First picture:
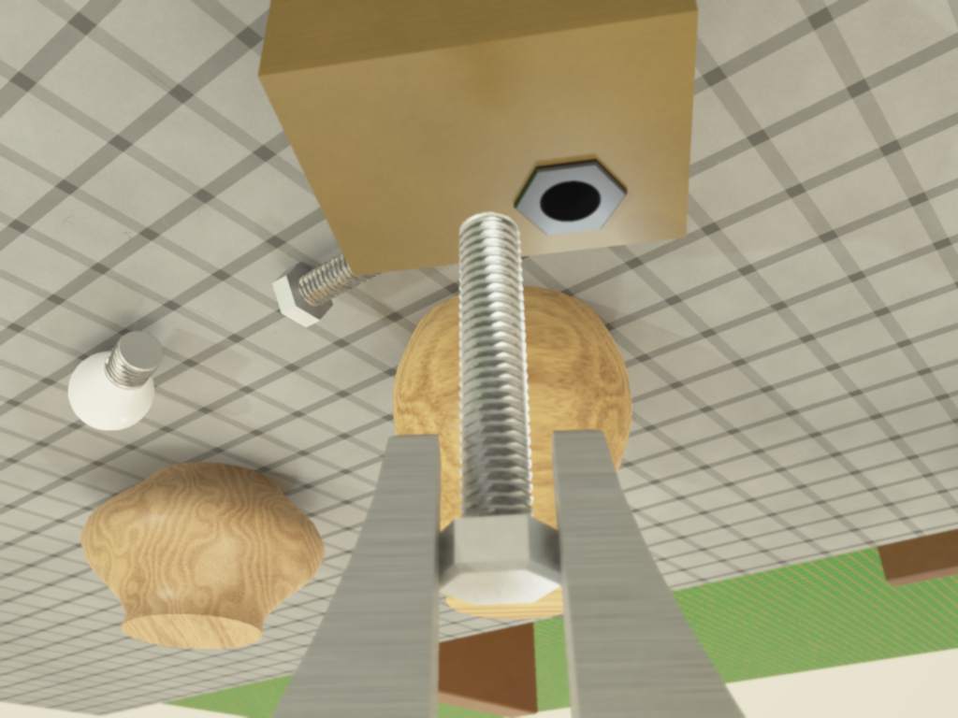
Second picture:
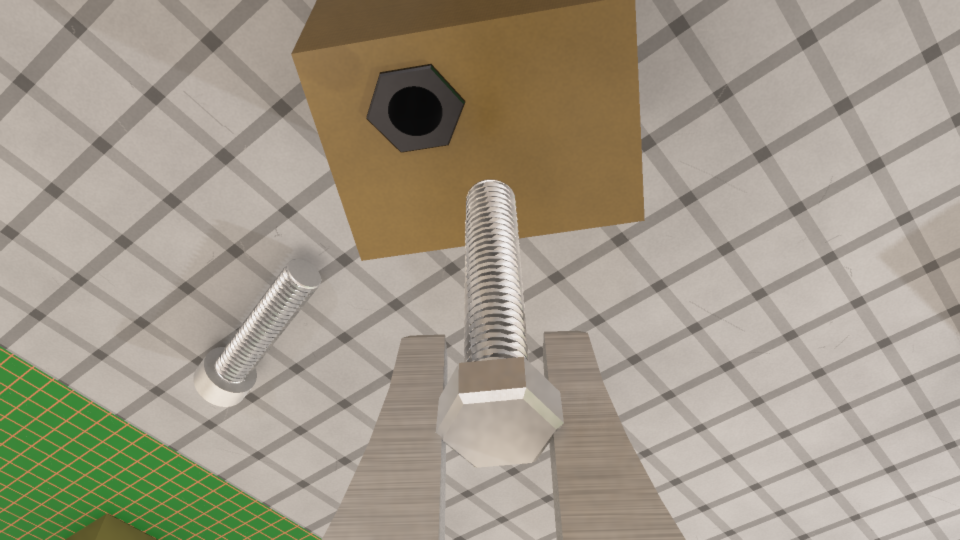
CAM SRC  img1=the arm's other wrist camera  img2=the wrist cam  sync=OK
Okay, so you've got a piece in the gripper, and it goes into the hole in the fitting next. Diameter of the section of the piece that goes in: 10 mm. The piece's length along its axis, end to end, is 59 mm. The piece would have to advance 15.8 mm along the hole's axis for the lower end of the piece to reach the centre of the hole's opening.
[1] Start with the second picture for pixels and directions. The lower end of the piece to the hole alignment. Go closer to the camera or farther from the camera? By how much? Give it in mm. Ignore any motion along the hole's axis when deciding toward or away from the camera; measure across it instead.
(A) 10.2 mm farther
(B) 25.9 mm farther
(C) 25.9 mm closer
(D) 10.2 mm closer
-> D
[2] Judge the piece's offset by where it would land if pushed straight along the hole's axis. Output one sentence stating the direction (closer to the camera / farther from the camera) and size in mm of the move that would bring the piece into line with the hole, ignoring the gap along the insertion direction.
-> Move it 10.2 mm closer to the camera.
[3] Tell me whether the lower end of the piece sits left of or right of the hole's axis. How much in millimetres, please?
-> Right, 15.9 mm
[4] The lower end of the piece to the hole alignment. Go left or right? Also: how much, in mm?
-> Left, 15.9 mm
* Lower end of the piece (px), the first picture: (489, 229)
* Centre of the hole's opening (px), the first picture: (570, 201)
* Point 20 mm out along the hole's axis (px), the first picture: (578, 290)
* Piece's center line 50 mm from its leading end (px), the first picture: (497, 522)
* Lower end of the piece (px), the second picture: (490, 199)
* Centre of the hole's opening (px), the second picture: (415, 111)
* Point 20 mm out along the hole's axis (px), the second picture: (408, 161)
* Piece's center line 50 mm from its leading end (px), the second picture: (497, 386)
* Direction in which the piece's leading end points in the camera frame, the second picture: [-0.01, -0.62, 0.78]
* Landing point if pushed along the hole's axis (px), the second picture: (489, 158)
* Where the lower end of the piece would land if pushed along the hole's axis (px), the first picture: (487, 158)
